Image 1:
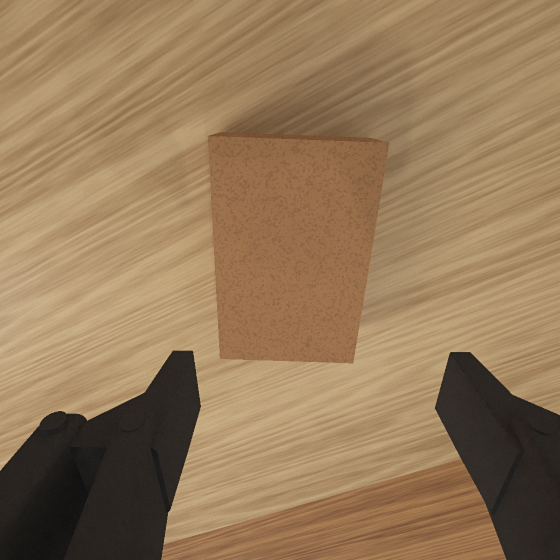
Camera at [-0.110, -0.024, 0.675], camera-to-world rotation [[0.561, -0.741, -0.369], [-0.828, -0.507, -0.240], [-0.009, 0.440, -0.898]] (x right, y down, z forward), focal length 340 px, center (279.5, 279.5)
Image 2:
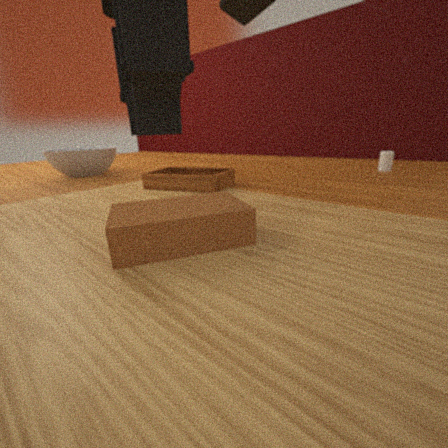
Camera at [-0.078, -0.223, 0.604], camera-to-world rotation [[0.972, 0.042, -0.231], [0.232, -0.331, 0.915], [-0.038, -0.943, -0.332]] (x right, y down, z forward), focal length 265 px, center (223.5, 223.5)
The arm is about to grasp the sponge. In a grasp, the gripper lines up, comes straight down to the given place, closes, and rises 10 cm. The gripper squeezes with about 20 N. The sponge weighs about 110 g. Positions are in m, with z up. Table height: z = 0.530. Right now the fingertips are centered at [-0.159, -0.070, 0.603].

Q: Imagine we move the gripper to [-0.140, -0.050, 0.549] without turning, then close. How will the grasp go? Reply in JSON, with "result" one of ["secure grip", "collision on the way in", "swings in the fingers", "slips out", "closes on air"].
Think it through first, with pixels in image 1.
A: Open fingertips: [207, 226] and [382, 226]
Their height above the table: 0.019 m
Way in: clear.
The fingers overlap it by 0.006 m from their tips.
Width at the pads: 0.059 m
Once gripped, the pads press on it head-on.
Weight: about 110 g
Center of mass: [291, 254], 0.015 m horizontally from the middle of where it's gripped
The pads can hold that.
Answer: {"result": "secure grip"}

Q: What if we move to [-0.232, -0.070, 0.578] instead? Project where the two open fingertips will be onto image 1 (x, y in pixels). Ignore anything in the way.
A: [130, 447] and [289, 449]

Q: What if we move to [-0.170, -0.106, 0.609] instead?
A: [283, 471] and [510, 473]

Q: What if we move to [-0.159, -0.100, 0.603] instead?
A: [287, 424] and [515, 426]

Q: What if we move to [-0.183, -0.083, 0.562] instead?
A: [220, 359] and [379, 360]
